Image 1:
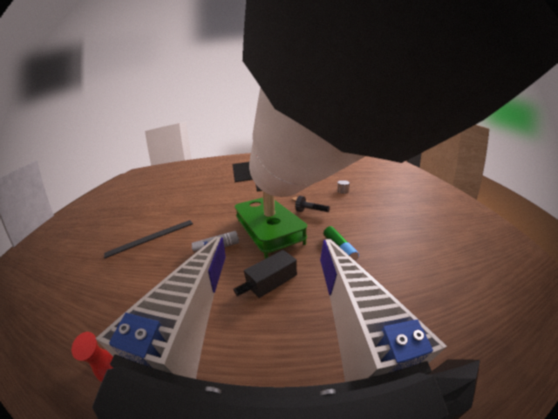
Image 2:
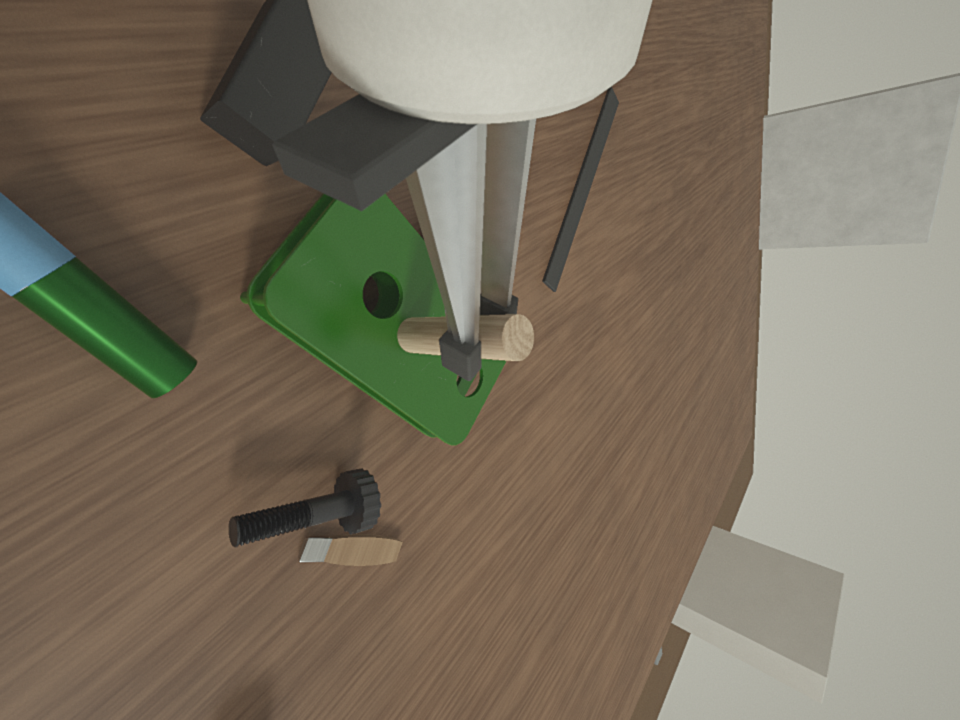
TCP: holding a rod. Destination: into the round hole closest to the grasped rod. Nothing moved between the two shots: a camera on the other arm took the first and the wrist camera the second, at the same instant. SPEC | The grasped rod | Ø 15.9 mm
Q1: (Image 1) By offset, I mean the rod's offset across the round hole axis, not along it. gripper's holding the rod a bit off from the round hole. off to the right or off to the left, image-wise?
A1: to the left
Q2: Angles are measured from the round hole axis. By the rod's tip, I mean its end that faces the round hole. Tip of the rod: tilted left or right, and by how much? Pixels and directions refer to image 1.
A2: Left by 2°
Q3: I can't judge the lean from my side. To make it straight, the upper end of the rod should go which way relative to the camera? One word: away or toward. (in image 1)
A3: away
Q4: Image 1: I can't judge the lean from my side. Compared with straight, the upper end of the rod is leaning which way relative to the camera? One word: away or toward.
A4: toward
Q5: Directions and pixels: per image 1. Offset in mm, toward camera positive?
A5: -23 mm
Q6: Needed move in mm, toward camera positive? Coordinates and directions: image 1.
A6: 23 mm
